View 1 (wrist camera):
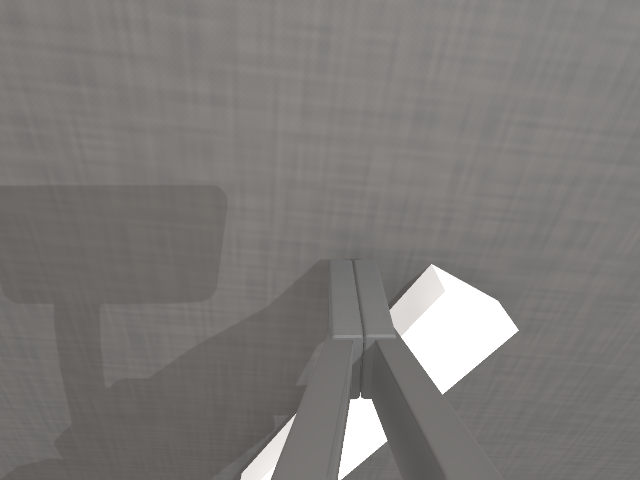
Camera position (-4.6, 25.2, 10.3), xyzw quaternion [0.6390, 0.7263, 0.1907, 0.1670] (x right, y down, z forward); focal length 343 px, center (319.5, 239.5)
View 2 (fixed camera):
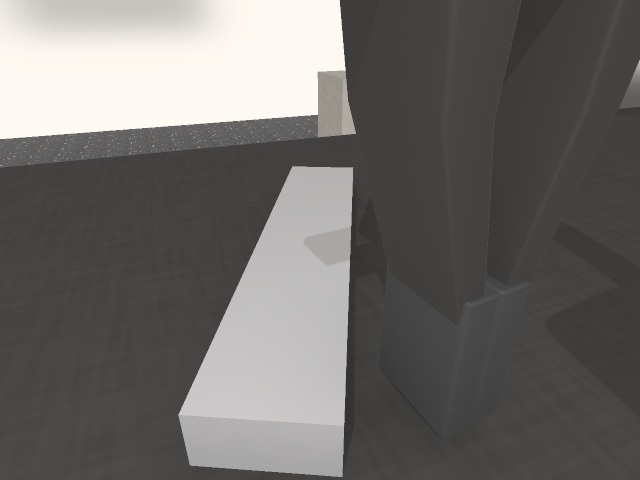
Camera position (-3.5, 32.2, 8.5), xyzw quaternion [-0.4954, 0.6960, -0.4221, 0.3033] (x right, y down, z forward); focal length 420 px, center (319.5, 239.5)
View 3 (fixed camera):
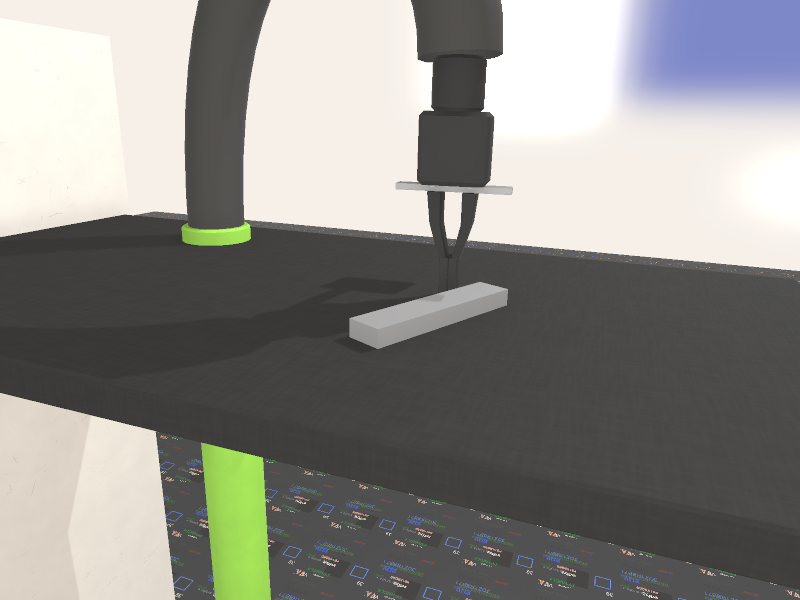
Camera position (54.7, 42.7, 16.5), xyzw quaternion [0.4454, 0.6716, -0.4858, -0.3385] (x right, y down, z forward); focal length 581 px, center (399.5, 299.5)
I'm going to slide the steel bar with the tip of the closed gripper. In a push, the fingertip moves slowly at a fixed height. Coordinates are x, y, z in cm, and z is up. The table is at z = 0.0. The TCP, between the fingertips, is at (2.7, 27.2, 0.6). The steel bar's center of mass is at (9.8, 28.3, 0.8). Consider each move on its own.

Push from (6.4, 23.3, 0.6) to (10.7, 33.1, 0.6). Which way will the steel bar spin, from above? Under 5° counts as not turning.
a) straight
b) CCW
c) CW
c

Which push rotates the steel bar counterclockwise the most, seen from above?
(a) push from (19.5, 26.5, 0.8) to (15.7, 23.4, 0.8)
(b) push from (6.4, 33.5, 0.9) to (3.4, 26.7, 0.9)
(b)
